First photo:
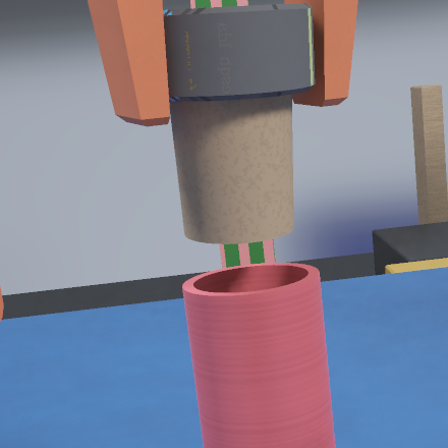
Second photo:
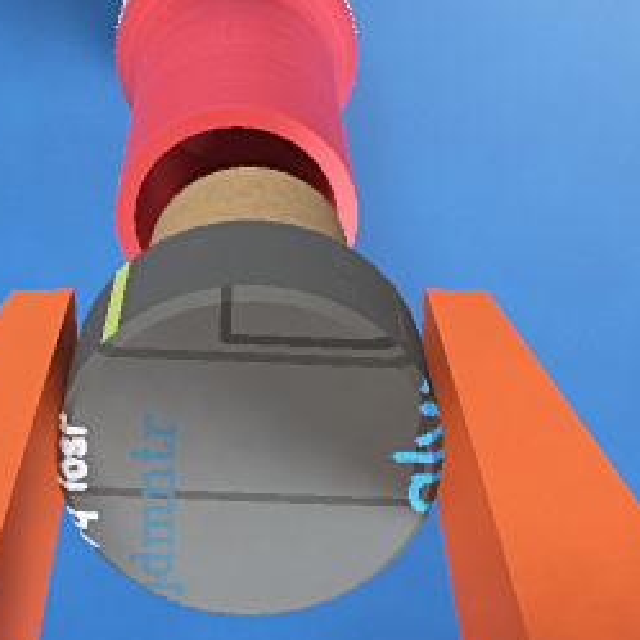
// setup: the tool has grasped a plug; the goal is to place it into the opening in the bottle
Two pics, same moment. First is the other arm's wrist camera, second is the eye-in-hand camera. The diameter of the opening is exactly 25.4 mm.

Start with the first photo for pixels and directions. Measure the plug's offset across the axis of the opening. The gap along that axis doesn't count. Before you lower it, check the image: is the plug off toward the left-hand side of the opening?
Yes
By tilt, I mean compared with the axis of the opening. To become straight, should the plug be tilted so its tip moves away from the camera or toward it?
It should be tilted so its tip moves toward the camera.
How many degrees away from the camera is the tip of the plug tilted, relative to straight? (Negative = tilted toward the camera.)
4°
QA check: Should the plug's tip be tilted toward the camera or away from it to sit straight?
The tip should be tilted 4° toward the camera.
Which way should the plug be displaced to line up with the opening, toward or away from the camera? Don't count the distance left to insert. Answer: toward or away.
away
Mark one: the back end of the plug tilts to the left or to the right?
right
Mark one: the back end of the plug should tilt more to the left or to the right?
left
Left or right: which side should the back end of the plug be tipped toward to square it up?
Left
